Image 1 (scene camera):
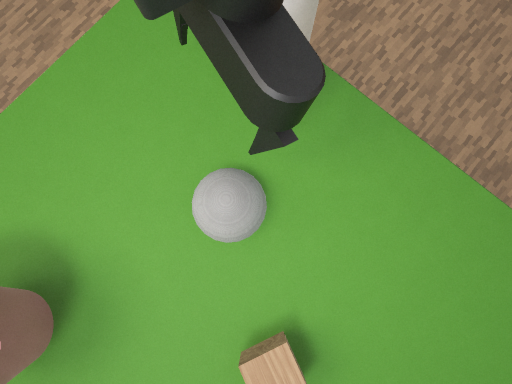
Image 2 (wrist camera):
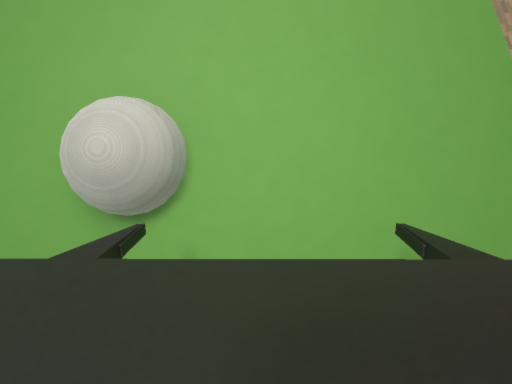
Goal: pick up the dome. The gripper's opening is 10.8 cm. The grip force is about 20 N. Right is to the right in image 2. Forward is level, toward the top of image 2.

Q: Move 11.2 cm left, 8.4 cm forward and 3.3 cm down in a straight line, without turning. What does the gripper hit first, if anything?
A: The dome
